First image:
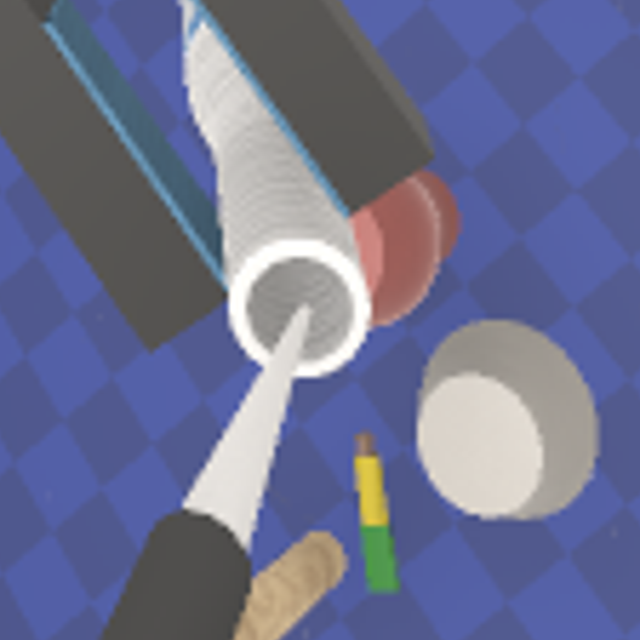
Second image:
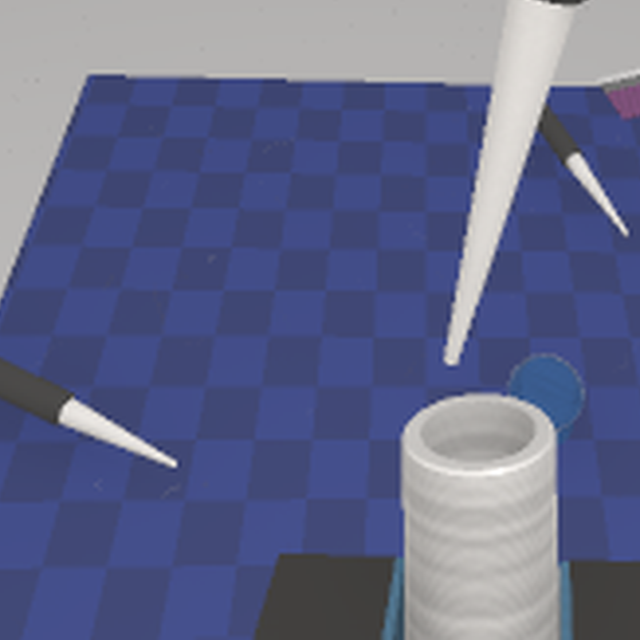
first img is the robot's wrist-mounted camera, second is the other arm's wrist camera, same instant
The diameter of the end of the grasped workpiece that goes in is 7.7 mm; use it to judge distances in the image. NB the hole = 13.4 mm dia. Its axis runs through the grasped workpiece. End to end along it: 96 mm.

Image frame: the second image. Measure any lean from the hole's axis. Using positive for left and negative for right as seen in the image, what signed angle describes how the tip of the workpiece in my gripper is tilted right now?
15°
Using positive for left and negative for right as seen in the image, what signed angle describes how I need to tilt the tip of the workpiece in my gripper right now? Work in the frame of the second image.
-15°
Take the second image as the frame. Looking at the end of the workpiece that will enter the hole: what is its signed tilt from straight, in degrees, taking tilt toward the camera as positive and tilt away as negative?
-11°
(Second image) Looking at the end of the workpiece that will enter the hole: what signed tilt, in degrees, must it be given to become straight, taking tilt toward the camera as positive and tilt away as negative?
11°
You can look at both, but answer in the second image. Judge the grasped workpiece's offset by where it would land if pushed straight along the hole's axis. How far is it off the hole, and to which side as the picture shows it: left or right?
3.0 mm to the left
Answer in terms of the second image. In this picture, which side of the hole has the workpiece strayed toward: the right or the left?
It has strayed toward the left.
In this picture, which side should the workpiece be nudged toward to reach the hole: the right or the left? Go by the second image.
It should be nudged toward the right.
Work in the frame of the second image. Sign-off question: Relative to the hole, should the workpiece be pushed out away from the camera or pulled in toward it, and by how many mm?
Out away from the camera, 4.0 mm
